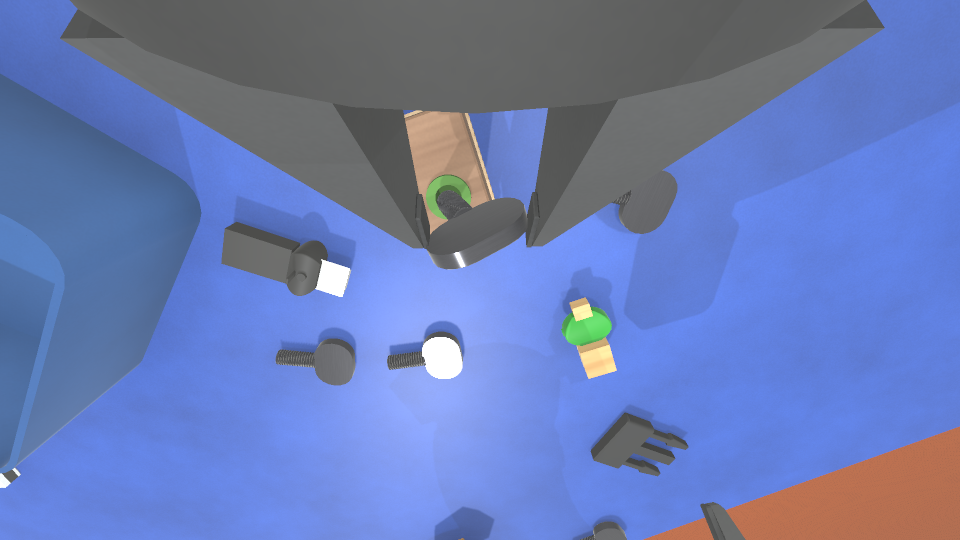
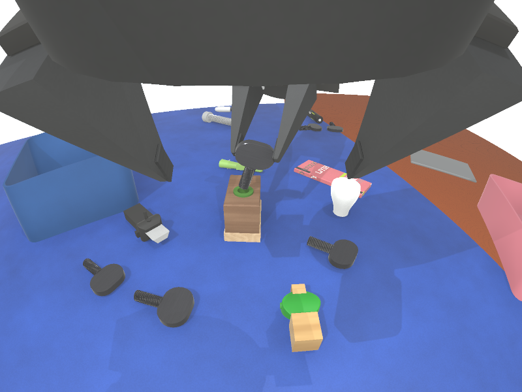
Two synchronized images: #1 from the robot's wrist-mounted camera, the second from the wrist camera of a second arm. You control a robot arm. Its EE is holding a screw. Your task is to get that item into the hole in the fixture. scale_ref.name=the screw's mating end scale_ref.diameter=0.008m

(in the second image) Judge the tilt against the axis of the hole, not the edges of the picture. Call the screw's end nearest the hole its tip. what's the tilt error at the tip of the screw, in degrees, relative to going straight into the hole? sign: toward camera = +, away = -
-9°
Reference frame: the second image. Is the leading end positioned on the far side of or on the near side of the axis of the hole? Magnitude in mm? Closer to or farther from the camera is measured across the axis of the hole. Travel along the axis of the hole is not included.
Near side, 0.2 mm
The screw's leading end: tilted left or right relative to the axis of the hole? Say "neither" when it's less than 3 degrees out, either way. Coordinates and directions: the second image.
Left
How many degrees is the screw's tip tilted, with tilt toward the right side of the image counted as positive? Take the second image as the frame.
-17°
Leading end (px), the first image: x=448, y=201
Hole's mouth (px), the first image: x=448, y=198
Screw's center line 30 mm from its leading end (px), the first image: x=478, y=233
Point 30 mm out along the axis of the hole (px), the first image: x=441, y=228
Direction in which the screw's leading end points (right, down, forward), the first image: [-0.34, -0.44, 0.83]
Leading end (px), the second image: x=243, y=186
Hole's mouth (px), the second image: x=243, y=190
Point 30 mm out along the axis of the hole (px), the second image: x=242, y=153
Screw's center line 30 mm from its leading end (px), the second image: x=255, y=153
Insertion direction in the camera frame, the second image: [-0.02, 0.84, 0.54]
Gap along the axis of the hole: 3.6 mm
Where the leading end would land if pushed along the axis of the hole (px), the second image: x=243, y=190
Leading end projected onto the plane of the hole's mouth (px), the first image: x=448, y=198
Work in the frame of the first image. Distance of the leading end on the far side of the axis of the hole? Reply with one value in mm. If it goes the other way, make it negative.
0.1
